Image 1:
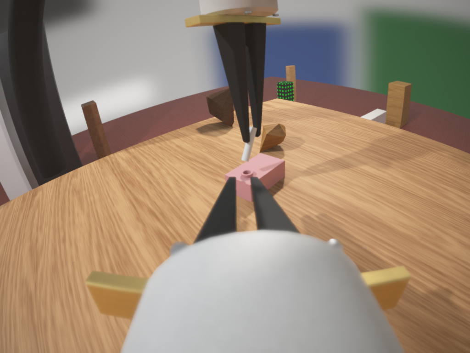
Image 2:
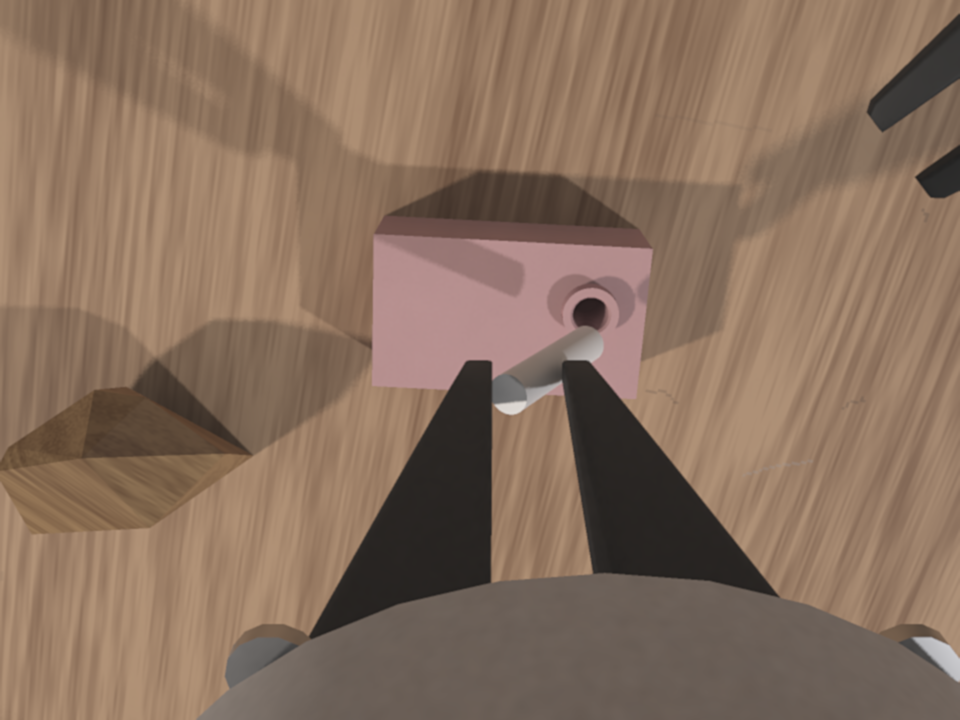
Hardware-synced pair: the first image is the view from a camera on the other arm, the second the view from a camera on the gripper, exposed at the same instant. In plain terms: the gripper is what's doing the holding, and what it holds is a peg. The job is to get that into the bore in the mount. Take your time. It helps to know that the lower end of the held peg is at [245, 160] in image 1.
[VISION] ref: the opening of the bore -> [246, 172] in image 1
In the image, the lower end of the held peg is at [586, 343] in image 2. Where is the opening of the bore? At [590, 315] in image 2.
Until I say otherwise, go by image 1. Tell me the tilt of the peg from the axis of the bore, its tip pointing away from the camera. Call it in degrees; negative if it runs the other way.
-22
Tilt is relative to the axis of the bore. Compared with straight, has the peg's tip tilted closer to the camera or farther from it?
Closer to the camera.
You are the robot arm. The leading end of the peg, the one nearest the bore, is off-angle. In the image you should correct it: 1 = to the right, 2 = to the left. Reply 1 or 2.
1
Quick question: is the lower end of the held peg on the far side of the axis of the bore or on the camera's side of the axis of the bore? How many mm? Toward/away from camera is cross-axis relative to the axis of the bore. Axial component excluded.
3 mm to the far side
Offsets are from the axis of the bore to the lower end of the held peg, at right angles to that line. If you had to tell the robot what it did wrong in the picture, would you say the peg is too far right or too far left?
I'd say it's too far left.
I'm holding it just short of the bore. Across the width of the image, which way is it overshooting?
To the left.
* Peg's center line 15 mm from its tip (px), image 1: [249, 143]
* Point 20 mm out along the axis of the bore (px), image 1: [244, 151]
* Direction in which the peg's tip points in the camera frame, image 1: [-0.24, 0.96, 0.16]
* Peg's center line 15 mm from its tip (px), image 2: [549, 367]
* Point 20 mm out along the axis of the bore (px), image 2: [602, 350]
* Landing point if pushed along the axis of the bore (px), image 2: [582, 326]
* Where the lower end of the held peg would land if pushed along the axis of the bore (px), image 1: [246, 170]
